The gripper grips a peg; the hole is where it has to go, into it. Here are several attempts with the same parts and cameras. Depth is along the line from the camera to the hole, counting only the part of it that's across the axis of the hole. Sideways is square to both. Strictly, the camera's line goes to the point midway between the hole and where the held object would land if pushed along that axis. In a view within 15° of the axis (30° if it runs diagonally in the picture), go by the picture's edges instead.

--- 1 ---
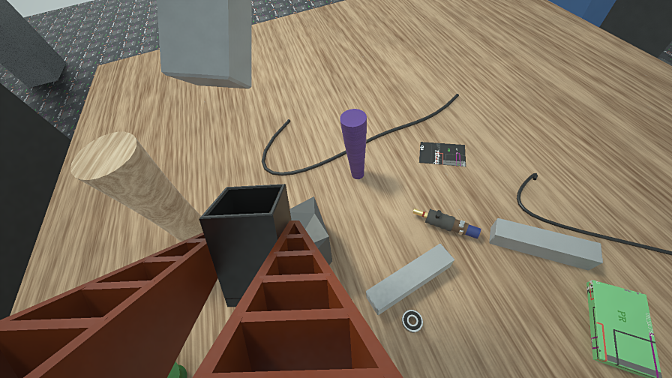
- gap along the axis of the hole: 42.7 mm

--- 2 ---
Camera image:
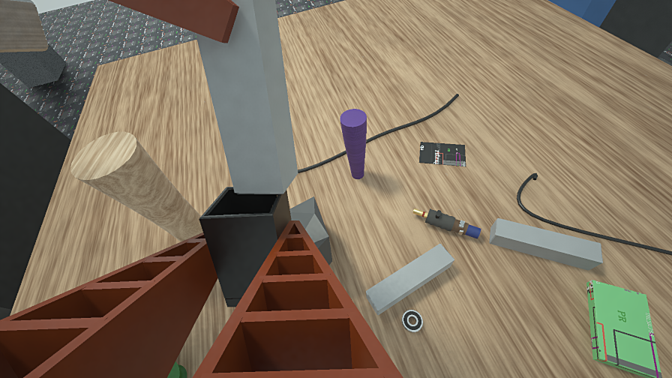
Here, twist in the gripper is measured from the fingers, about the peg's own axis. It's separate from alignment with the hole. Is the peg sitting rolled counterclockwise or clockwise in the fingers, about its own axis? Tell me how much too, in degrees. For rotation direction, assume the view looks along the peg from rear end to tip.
4° clockwise
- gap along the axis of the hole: 2.4 mm

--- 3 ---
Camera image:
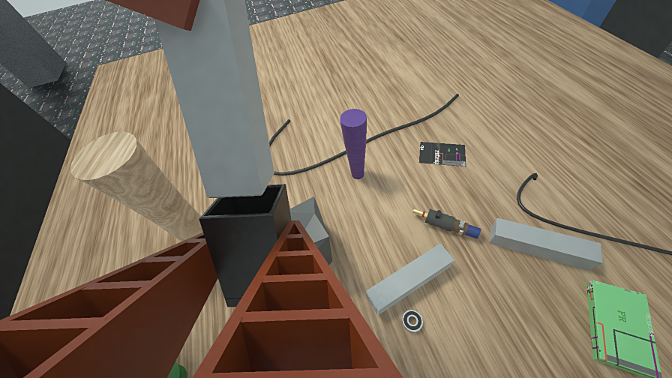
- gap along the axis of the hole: 5.5 mm

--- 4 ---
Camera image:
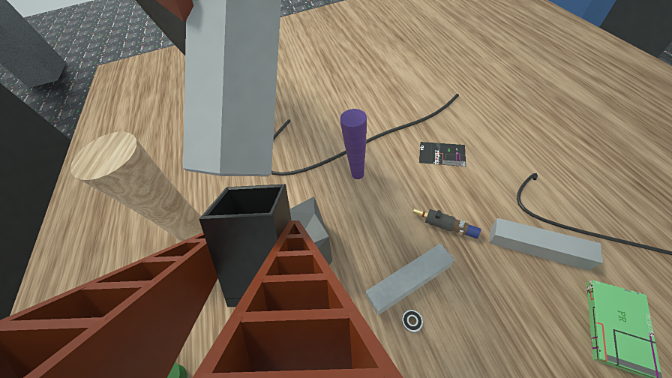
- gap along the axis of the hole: 15.0 mm

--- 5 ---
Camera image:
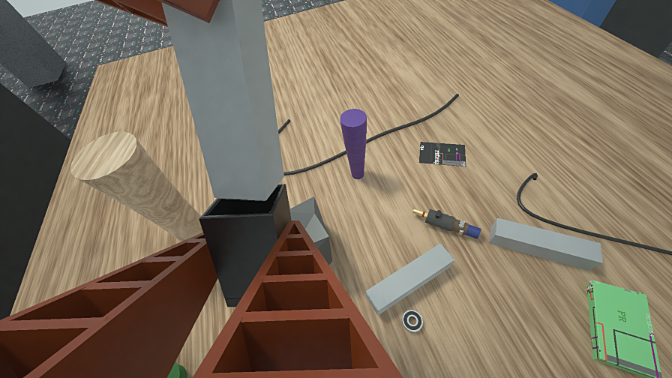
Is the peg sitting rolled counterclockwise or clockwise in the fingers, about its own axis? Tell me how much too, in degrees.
21° clockwise
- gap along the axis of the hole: 4.2 mm

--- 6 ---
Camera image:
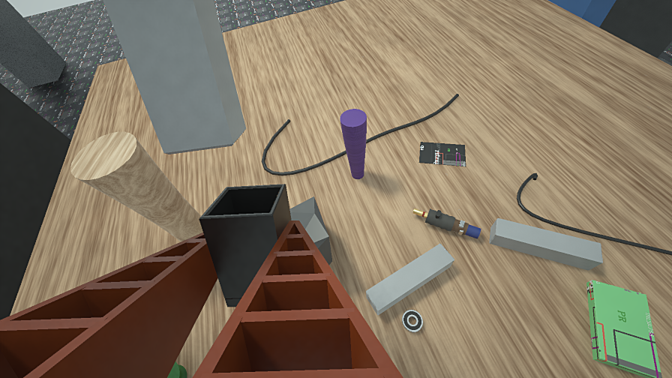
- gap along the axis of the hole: 25.9 mm

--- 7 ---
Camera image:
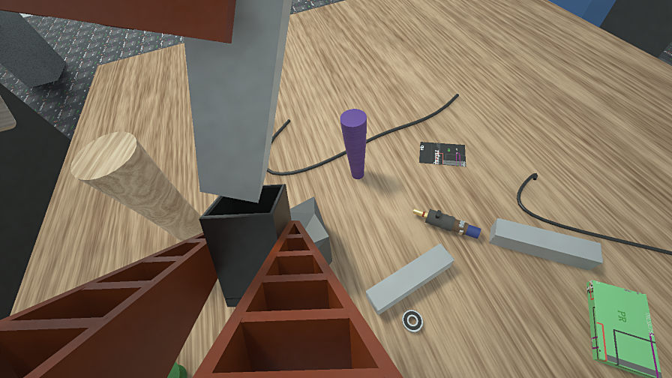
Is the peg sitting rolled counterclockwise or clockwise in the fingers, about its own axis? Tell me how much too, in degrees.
5° counterclockwise
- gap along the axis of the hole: 8.7 mm

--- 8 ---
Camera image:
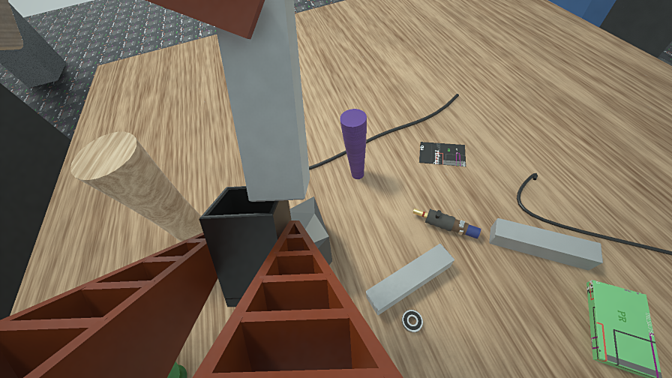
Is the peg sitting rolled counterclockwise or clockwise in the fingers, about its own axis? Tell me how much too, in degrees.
0°
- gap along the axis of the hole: 3.0 mm
